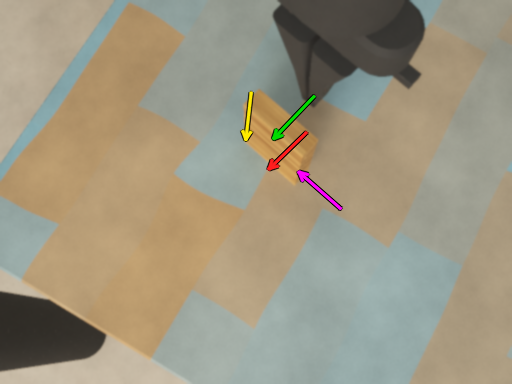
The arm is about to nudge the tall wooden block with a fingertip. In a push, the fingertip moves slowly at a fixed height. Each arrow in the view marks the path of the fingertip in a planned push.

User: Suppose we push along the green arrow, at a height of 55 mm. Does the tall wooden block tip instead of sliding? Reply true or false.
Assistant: true

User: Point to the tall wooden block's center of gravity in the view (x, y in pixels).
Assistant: [278, 140]
